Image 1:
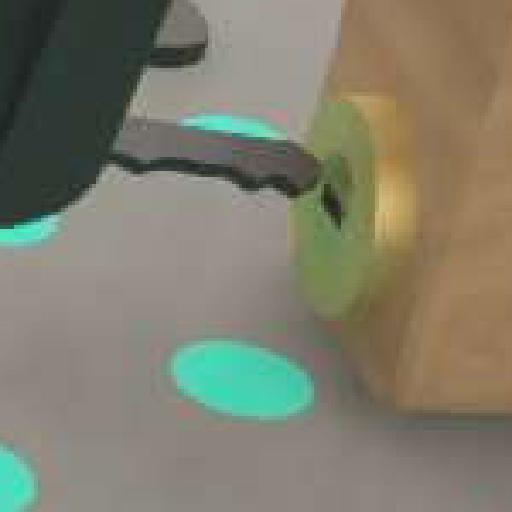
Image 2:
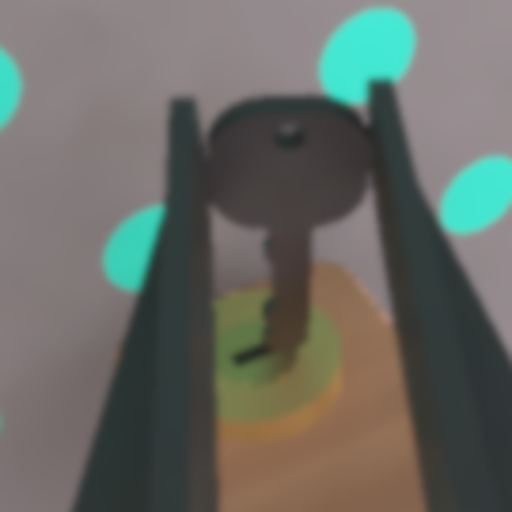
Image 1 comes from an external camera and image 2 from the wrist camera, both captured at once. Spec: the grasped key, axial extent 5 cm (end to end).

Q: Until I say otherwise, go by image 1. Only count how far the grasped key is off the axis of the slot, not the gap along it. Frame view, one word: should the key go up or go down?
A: down
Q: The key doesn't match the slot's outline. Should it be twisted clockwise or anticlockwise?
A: anticlockwise
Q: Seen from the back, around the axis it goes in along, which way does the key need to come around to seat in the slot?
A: Counterclockwise
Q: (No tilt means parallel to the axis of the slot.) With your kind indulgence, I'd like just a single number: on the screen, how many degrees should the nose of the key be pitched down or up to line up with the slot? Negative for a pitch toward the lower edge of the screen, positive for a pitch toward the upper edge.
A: +6°
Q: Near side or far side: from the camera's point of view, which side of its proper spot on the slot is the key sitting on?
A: Far side
